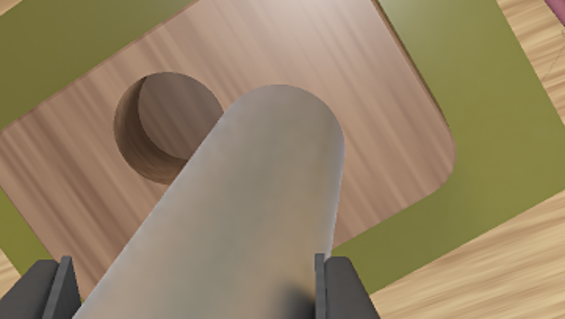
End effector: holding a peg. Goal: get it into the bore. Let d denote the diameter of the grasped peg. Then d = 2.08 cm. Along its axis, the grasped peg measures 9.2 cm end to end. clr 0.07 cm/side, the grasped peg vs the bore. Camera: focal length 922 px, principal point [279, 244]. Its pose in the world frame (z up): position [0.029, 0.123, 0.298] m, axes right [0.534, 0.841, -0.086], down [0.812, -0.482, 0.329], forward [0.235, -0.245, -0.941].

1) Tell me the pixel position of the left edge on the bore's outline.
[113, 128]
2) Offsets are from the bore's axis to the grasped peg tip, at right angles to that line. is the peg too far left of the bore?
no
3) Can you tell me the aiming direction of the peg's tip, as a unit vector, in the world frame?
[-0.01, 0.03, -1.00]
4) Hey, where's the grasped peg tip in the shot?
[280, 146]
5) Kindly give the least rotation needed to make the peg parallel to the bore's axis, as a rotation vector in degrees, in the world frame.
[-2, 0, 0]
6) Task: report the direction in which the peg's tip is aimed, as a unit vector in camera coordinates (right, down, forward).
[0.10, -0.35, 0.93]
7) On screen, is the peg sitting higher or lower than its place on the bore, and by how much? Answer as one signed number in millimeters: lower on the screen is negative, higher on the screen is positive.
+3.9 mm
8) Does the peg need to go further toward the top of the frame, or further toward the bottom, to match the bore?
Further toward the bottom
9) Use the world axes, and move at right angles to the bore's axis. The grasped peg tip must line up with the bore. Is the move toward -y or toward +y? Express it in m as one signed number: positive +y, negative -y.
-0.0222
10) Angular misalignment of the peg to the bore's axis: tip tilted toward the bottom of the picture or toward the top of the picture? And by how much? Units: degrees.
up, 1.2 degrees
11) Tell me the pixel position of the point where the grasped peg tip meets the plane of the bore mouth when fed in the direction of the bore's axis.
[293, 112]
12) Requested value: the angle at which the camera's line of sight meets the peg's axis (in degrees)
15.5 degrees
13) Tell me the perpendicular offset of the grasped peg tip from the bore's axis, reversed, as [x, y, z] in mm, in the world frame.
[-9.5, -22.2, 0.0]
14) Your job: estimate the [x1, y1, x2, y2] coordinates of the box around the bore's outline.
[113, 72, 227, 184]
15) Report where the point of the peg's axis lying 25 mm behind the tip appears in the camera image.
[261, 192]
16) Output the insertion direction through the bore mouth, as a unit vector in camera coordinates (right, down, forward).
[0.09, -0.33, 0.94]
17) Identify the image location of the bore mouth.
[170, 129]
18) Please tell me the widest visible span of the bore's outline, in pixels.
117 px
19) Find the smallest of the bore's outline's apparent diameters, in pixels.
109 px
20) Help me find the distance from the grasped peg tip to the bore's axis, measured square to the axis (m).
0.0241 m
